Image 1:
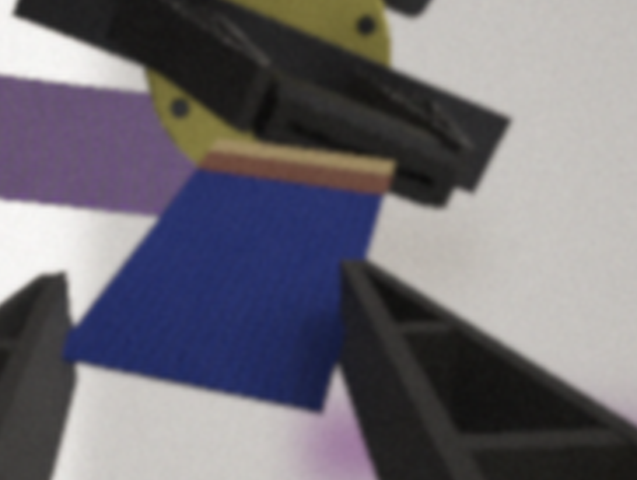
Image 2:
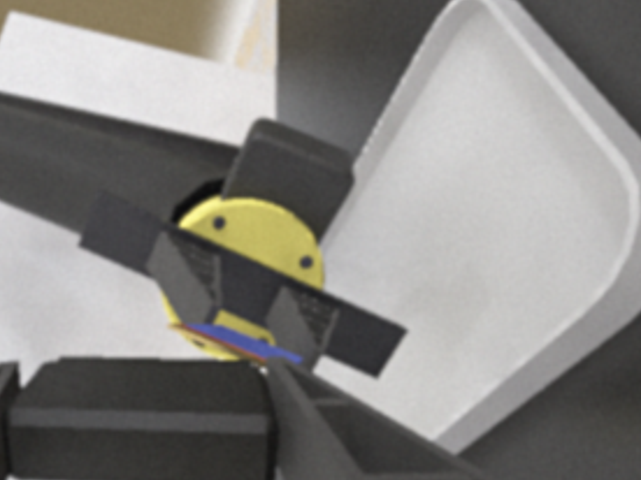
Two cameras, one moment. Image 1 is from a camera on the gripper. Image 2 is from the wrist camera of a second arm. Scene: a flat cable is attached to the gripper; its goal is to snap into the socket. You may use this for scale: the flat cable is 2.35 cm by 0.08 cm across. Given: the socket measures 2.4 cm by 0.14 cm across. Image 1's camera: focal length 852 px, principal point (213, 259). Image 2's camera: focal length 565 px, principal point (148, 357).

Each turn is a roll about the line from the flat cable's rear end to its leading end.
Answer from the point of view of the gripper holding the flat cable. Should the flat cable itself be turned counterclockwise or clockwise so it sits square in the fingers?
Counterclockwise

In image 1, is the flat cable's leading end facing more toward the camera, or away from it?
Away
